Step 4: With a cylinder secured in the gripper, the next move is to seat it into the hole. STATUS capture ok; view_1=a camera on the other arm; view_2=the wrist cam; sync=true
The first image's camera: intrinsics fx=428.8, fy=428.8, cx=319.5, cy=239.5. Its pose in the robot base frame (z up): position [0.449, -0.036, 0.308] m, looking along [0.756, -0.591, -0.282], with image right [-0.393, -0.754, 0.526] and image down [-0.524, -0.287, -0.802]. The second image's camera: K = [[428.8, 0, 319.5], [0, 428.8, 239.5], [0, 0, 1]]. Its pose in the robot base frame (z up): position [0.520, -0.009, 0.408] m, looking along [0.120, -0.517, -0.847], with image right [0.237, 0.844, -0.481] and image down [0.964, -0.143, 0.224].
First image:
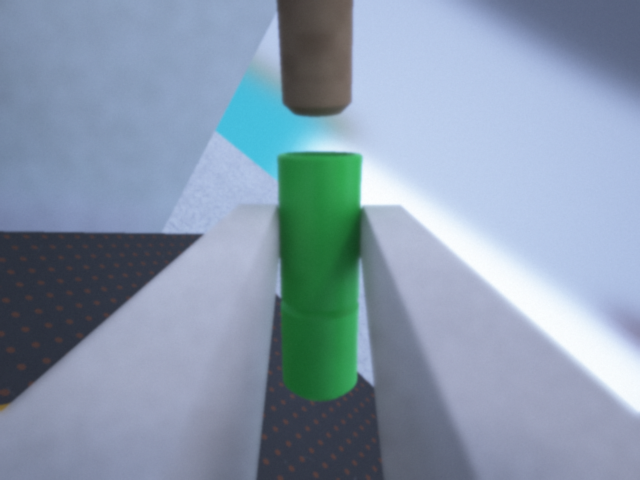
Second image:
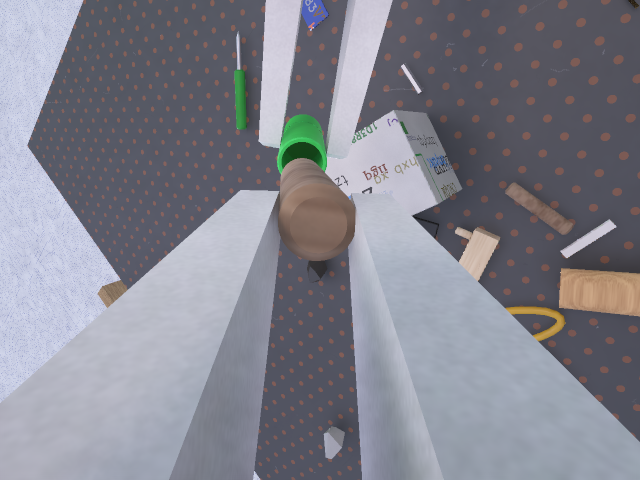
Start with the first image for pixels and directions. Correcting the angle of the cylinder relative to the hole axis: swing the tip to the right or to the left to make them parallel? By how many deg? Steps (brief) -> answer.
Tip at (317, 112)
10 mm back along its center line: (316, 49)
If it were straight, that would be at (317, 50)
The difference has a component of 1.2 px to the left
At about 6.05 px/mm, that's 1.2 / 6.05 = 0.2 mm
Its tail end leans asin(0.2 / 10) = 1° that way, so its tip points to the right
=> 1° left
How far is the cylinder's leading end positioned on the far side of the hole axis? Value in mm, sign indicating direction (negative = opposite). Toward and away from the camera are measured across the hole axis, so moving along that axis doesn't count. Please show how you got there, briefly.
The first image: tip at (317, 112), hole at (320, 153)
The second image: tip at (301, 179), hole at (302, 162)
Let g be the gap along the axis, d the offset away from the first image's camera, and s the offset to the right in the first image
s ≈ -0.4 mm
In the first image it looks 7.0 mm out along the axis: 1.0 g + 0.07 d = 7.0
In the second image it looks 4.6 mm out along the axis: 0.25 g + 0.96 d - 0.13 s = 4.6
Solving: g = 6.8 mm, d = 3.0 mm
=> 3.0
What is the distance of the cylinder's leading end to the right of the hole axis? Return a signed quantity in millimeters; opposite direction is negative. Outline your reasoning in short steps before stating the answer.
Tip at (317, 112), hole at (320, 153)
Gap along the axis ≈ 6.8 mm
Pushed straight in, it lands at (317, 152)
Its miss has a component of 2.5 px to the left
Scale that way ≈ 5.73 px/mm
Offset = 2.5 / 5.73 = 0.4 mm
=> -0.4
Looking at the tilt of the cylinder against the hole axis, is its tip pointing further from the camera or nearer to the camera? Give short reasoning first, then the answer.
If it were straight, the cylinder would be seen about 91° from end-on
It's seen about 80° from end-on
Its tail end leans 91 - 80 = 11° nearer to the camera, so its tip points further from the camera
=> Further
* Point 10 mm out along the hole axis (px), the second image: (301, 172)
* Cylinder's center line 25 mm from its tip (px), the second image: (306, 191)
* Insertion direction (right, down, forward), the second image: [-0.03, -0.42, 0.91]
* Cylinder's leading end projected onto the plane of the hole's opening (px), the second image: (302, 172)
